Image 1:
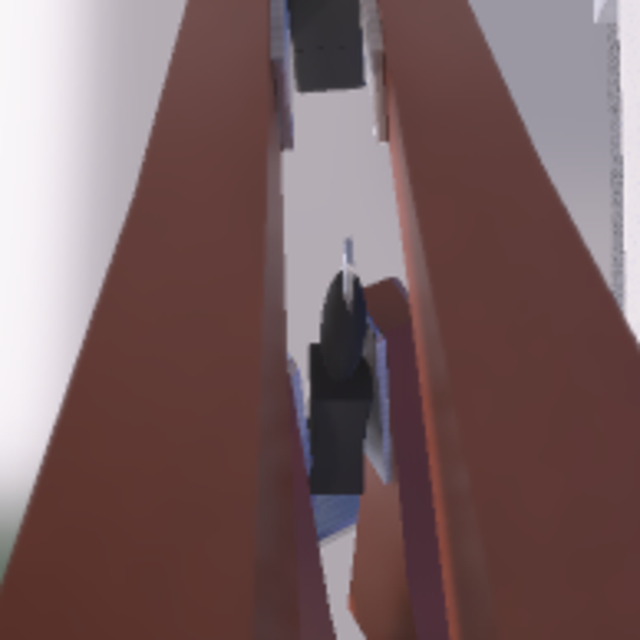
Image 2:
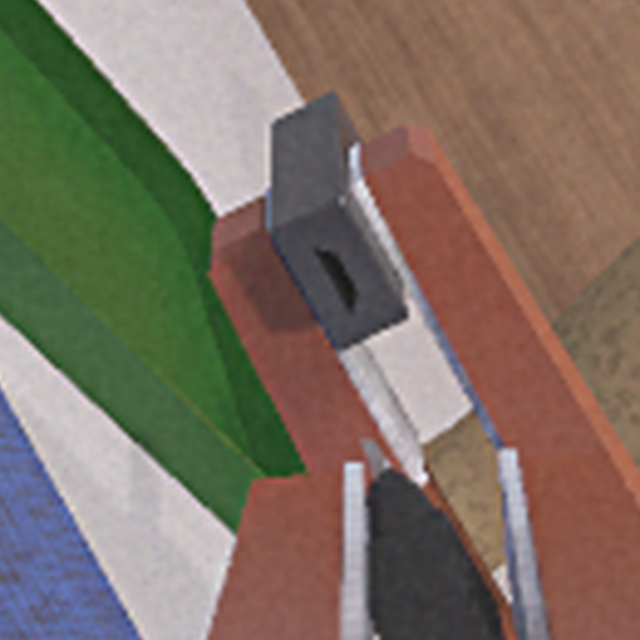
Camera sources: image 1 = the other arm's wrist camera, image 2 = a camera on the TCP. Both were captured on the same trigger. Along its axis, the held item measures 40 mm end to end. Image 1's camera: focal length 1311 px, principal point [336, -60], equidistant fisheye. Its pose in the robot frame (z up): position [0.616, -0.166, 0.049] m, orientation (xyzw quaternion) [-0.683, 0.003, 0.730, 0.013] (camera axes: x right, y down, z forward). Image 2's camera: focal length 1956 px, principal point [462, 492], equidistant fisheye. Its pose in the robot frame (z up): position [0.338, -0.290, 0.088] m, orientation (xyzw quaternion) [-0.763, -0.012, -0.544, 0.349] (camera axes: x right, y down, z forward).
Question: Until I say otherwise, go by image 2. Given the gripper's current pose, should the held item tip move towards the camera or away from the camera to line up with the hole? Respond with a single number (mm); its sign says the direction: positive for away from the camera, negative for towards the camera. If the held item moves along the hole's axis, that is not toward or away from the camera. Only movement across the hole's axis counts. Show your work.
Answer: Image 2: tip at [382, 463], hole at [339, 277]
Image 1: tip at [349, 250], hole at [328, 59]
Let g be the gap along the axis, d the offset away from image 2's camera, and s the offset to the right in image 2
s ≈ 2.3 mm
In image 2 it looks 15.3 mm out along the axis: 0.39 g + 0.92 d - 0.02 s = 15.3
In image 1 it looks 22.7 mm out along the axis: 0.84 g + 0.5 d + 0.21 s = 22.7
Solving: g = 22.1 mm, d = 7.3 mm
=> -7.3
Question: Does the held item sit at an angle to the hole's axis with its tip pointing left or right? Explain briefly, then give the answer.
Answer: Tip at [382, 463]
20 mm back along its center line: [422, 580]
If it were straight, that would be at [395, 594]
The difference has a component of 28.1 px right
At about 13.77 px/mm, that's 28.1 / 13.77 = 2.0 mm
Its rear end leans asin(2.0 / 20) = 6° that way, so its tip points left
=> left
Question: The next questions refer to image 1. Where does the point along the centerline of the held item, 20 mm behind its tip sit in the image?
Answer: [340, 368]
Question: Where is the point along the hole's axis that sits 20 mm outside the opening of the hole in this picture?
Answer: [339, 197]
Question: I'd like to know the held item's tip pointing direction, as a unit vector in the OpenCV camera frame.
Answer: [0.05, -0.89, -0.46]
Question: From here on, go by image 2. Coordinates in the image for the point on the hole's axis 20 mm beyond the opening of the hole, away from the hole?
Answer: [345, 374]
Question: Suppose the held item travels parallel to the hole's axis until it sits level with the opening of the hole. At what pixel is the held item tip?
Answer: [371, 348]
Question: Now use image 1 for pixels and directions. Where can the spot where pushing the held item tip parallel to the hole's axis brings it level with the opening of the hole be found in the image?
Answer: [337, 96]
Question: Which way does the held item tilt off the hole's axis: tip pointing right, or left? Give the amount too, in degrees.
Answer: 6° right
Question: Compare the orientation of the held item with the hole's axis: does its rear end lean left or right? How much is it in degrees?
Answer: 6° left
